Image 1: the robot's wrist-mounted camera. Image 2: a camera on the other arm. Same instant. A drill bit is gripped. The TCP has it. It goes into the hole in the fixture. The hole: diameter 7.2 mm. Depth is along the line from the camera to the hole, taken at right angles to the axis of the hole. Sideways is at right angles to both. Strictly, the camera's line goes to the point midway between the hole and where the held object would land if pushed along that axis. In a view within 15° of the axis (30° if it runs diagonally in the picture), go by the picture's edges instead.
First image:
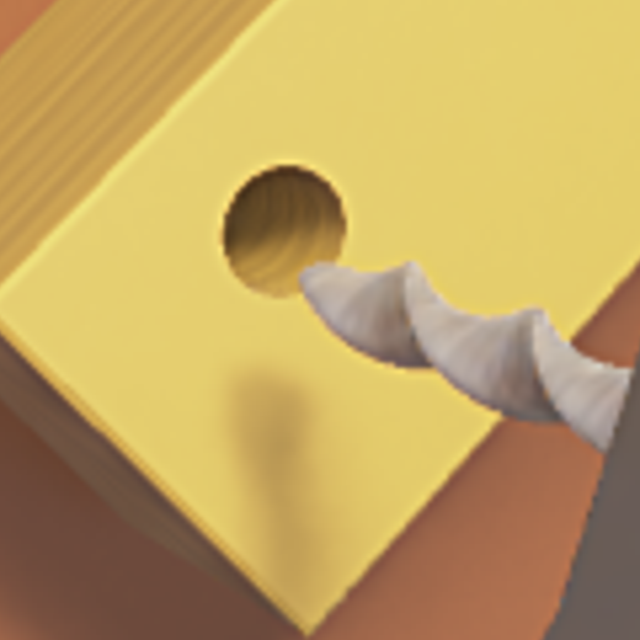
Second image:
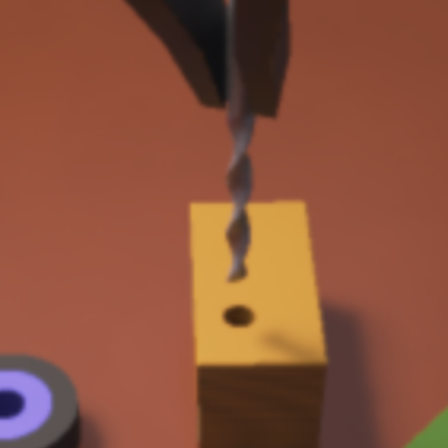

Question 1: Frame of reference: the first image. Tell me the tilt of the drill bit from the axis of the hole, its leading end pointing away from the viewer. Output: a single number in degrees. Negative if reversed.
0

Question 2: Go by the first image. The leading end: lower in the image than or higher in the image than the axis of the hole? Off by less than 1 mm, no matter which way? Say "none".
lower

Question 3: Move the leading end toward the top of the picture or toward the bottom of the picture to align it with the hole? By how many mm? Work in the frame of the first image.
2 mm up

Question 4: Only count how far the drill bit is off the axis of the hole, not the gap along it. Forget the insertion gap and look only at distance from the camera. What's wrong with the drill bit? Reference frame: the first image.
Too close to the camera.

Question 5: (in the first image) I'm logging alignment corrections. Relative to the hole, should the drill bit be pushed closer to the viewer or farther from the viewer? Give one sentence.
It should be pushed farther from the viewer.

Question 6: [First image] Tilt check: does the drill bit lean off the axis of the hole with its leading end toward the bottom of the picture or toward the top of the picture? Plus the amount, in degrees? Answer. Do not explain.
0 deg
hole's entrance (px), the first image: (284, 231)
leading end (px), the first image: (343, 290)
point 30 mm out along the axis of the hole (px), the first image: (544, 328)
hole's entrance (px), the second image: (239, 316)
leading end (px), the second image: (237, 277)
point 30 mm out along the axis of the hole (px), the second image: (242, 199)
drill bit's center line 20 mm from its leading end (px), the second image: (239, 195)
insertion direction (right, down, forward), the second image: [-0.03, 0.62, 0.78]
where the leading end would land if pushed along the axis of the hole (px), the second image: (236, 323)
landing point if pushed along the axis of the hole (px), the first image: (247, 252)
